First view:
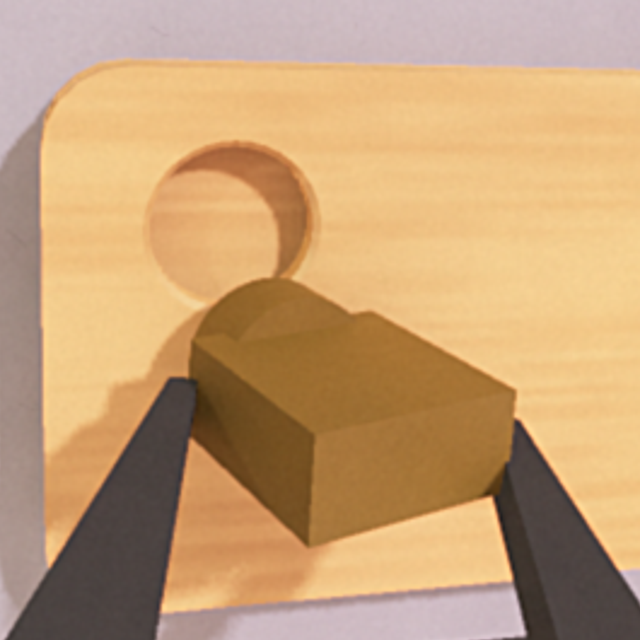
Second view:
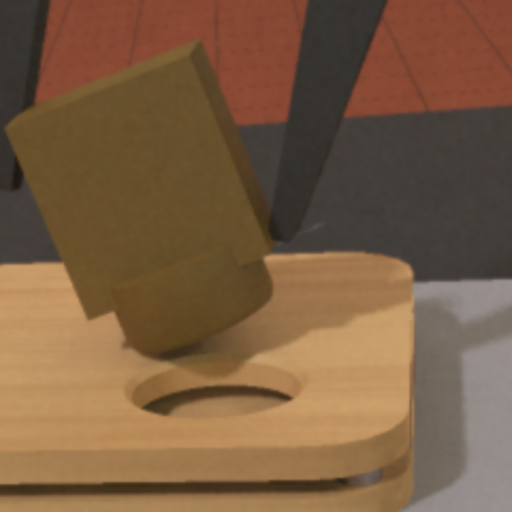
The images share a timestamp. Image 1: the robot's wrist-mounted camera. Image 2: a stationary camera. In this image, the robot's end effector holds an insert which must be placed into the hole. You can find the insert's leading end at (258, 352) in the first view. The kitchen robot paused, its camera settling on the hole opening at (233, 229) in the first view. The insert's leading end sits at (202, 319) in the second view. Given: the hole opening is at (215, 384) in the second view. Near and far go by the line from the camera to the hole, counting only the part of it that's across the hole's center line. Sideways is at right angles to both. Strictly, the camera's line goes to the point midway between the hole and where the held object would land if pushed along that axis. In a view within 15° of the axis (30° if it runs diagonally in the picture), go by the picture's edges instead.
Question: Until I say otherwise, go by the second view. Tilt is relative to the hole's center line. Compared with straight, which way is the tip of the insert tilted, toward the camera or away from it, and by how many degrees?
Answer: Toward the camera, 4°

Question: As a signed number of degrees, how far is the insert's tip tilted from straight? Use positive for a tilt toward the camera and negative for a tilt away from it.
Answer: +4°

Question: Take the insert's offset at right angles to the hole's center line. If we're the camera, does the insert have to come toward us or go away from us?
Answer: toward us

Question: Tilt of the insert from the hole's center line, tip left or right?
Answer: Right

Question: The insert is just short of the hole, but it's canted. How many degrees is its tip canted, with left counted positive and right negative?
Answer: -18°

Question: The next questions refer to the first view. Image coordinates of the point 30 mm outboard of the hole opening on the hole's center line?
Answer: (285, 306)

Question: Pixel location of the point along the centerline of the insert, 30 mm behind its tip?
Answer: (405, 457)

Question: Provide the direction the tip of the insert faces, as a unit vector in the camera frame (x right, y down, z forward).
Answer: [-0.52, -0.24, 0.82]

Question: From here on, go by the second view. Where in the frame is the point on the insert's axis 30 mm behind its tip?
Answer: (109, 97)

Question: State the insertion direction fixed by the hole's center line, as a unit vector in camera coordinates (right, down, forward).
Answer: [0.10, 0.95, 0.30]

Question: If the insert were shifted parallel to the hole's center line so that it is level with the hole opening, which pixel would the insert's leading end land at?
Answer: (204, 342)

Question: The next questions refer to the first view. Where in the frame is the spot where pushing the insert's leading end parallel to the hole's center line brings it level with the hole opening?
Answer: (253, 343)

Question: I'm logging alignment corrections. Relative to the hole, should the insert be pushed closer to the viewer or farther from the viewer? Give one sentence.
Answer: It should be pushed closer to the viewer.
